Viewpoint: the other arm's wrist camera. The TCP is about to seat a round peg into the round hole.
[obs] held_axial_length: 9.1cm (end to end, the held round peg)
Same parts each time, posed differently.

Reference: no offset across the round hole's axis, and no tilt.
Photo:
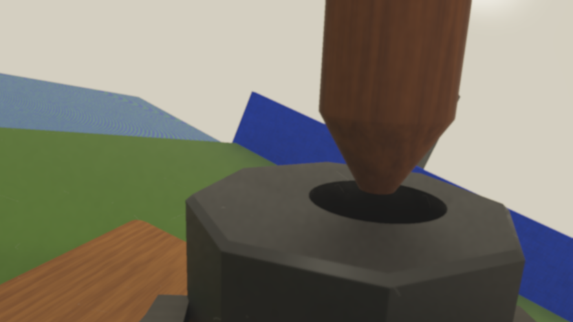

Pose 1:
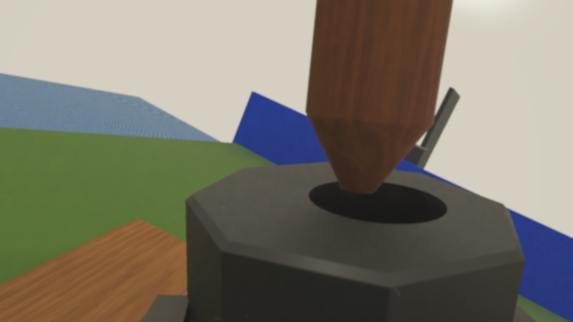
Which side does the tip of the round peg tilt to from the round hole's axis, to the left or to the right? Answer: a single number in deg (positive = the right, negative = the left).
-2
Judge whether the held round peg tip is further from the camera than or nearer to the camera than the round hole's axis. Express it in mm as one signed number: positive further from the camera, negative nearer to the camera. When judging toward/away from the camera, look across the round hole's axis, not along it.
2.7
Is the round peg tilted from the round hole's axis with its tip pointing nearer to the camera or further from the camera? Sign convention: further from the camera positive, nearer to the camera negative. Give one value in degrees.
-4
